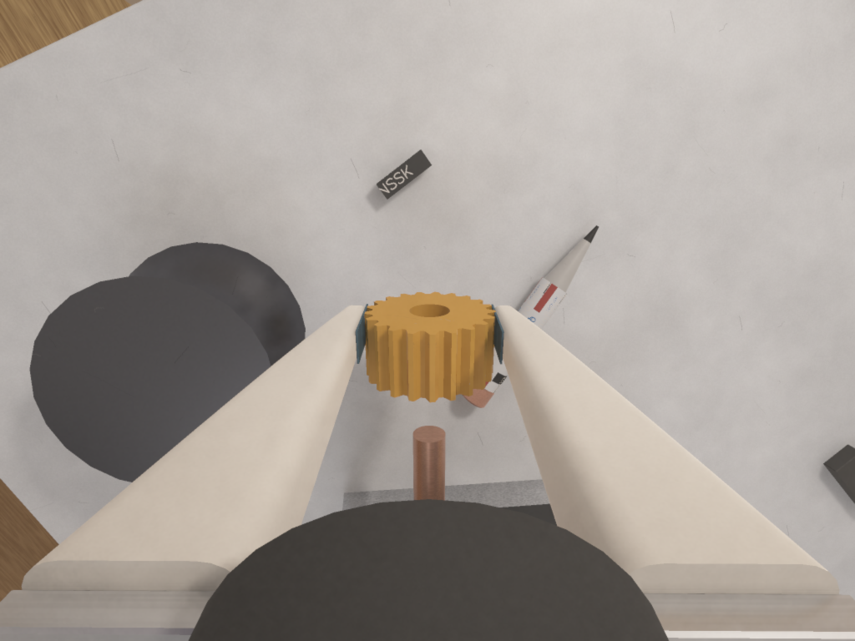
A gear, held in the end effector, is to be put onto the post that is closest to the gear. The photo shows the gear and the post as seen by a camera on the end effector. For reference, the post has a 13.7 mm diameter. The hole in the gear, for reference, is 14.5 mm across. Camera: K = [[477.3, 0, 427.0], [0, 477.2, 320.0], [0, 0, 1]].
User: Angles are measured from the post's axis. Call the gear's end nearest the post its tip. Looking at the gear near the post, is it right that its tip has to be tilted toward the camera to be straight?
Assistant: Yes
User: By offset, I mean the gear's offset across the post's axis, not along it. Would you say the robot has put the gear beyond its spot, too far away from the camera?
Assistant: No
